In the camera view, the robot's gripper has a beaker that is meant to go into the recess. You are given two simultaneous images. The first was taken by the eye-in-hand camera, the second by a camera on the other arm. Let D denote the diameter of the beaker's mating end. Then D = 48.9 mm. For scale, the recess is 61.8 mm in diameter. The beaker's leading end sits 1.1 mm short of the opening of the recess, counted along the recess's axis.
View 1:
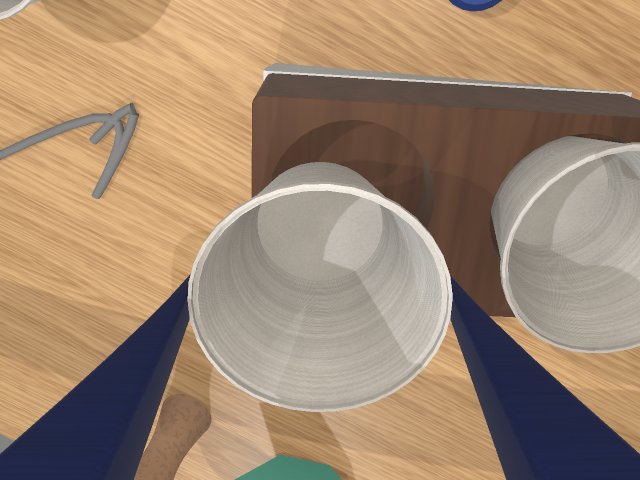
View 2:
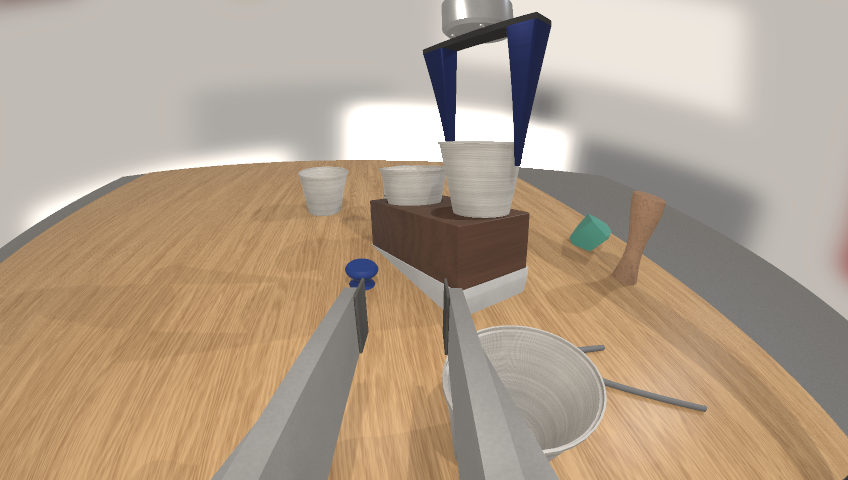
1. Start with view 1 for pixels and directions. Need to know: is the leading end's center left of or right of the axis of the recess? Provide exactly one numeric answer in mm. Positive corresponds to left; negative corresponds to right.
+12.0
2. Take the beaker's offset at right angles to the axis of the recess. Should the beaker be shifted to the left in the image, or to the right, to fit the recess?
It should be shifted to the right.
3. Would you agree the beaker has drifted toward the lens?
No
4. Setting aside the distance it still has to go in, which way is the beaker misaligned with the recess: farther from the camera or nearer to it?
Farther
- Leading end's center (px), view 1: [320, 224]
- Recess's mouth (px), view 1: [350, 202]
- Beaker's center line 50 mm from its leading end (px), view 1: [320, 291]
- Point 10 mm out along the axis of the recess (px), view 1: [352, 212]
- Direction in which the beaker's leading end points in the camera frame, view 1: [0.00, -0.42, 0.91]
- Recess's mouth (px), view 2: [465, 212]
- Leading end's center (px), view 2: [481, 211]
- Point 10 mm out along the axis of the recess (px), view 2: [465, 200]
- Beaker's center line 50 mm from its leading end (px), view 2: [481, 153]
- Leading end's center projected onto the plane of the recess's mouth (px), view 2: [481, 212]
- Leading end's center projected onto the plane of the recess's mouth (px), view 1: [320, 223]
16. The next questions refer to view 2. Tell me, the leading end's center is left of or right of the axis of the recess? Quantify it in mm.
Right, 14.0 mm
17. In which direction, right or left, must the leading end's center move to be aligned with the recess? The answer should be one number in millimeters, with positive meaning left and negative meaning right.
+14.0
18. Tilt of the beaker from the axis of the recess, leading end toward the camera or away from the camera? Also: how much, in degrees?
0.0°
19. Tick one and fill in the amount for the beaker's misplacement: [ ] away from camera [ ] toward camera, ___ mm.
Toward camera, 2.0 mm
